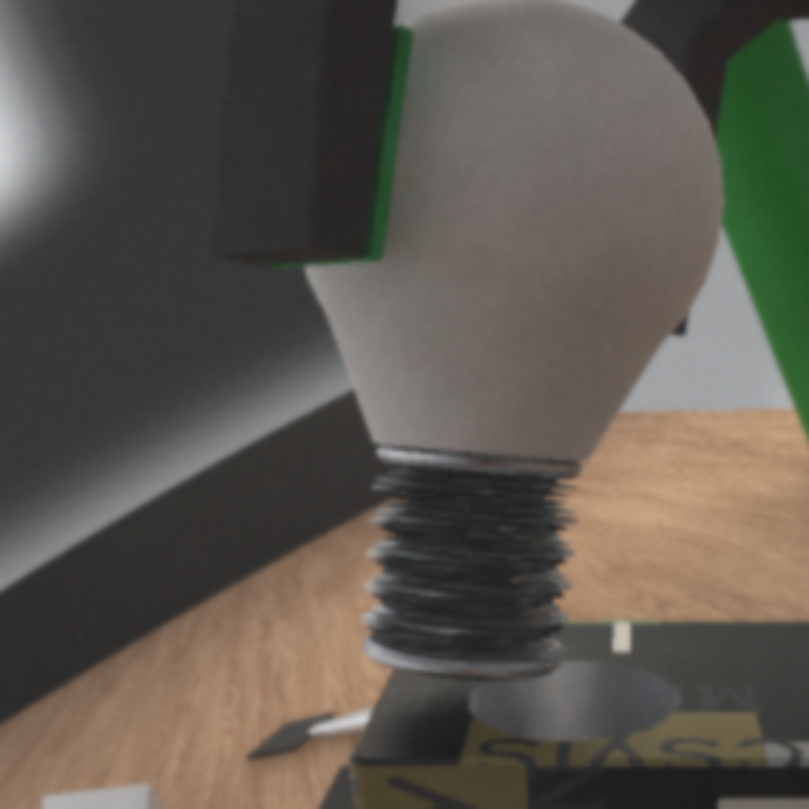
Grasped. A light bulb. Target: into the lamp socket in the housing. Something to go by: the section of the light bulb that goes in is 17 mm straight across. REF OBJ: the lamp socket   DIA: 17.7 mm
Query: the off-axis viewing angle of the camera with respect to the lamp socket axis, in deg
68

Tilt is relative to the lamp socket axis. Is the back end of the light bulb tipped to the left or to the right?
right

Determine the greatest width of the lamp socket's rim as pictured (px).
210

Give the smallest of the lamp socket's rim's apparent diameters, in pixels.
79

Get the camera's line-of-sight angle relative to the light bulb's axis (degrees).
79

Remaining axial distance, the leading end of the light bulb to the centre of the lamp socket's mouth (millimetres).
4.3 mm

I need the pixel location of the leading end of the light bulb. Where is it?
[461, 659]

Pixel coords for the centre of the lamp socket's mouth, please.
[574, 697]

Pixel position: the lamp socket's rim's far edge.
[568, 661]

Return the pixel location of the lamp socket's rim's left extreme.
[469, 702]

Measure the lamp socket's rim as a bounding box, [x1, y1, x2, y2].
[469, 661, 678, 740]

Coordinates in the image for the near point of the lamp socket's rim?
[580, 740]

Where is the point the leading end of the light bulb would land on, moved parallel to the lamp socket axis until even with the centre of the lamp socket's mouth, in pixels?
[464, 707]

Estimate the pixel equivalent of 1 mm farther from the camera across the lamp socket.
4.5

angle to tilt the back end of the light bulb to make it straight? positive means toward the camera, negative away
+9°

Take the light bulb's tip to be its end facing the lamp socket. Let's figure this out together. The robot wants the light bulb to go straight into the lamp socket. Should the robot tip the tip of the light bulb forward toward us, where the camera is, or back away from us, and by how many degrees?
Back away from us, 9 degrees.

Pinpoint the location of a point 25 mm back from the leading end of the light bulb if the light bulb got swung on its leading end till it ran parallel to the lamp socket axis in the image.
[448, 350]
